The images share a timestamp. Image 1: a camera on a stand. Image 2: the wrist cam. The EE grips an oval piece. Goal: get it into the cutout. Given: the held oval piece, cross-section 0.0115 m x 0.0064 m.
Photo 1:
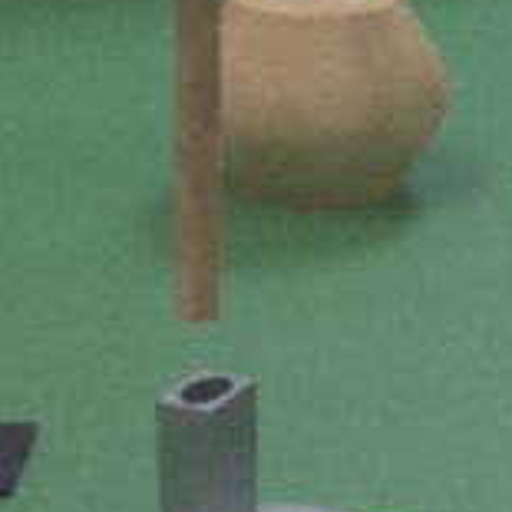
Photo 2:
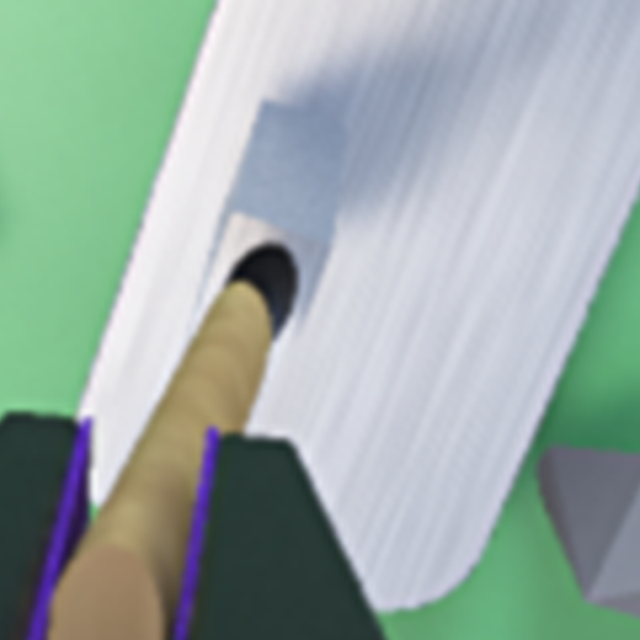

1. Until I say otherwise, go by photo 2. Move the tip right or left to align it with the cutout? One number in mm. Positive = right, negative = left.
1
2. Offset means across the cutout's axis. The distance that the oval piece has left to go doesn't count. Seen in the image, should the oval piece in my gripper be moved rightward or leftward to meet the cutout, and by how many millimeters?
Rightward, 1 mm
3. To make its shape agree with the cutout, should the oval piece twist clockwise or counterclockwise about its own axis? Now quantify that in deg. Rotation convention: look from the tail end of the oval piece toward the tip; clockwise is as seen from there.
clockwise, 14°
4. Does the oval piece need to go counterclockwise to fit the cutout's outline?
No
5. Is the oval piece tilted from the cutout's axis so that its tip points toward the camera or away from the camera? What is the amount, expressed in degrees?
away, 11°
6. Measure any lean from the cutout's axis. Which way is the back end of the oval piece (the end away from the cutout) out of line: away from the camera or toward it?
Toward it
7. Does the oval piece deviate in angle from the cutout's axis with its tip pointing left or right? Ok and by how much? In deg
right, 3°
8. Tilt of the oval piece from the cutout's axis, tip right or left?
right
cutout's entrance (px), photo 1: [206, 390]
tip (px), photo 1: [197, 317]
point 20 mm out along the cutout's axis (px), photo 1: [203, 267]
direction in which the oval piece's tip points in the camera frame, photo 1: [-0.03, 0.95, 0.31]
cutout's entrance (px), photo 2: [257, 299]
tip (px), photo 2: [234, 347]
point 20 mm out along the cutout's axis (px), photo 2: [239, 390]
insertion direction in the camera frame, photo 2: [0.07, -0.37, 0.93]
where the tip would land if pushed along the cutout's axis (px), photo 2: [245, 296]
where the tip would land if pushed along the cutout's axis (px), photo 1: [199, 388]
